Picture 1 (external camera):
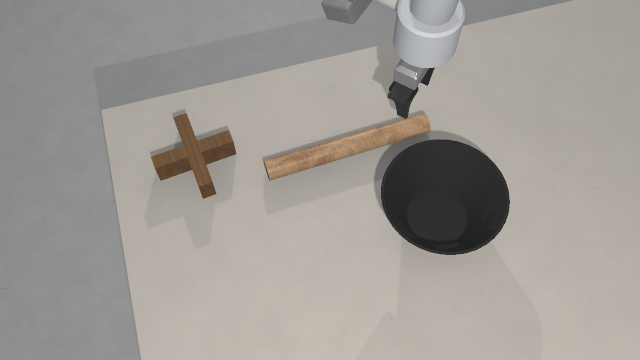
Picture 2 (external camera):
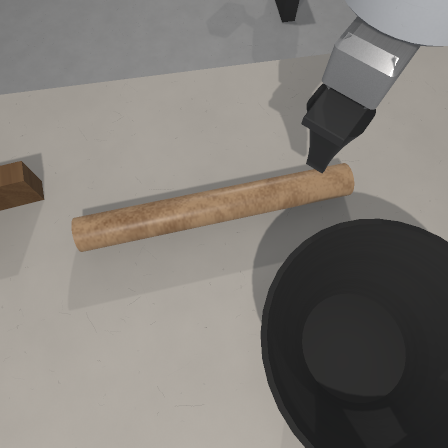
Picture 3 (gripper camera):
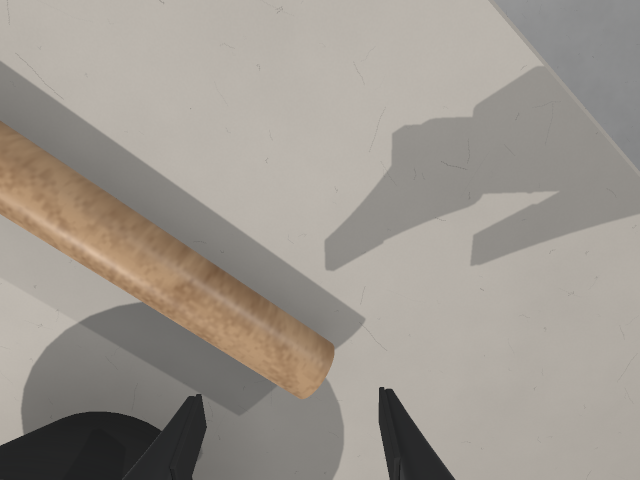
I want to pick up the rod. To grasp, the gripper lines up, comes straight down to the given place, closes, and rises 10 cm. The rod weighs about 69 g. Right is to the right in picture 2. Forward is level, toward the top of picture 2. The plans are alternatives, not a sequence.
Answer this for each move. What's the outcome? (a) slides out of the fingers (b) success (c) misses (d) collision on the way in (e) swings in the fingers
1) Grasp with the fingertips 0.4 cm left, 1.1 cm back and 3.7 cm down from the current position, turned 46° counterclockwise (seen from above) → a
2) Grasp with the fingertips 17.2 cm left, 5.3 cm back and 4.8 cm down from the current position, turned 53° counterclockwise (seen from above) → b
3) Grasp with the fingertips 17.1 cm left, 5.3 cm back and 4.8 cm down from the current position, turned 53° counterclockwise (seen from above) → b
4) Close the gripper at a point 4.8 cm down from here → d
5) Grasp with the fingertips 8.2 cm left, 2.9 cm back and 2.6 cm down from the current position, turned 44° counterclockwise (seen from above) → c
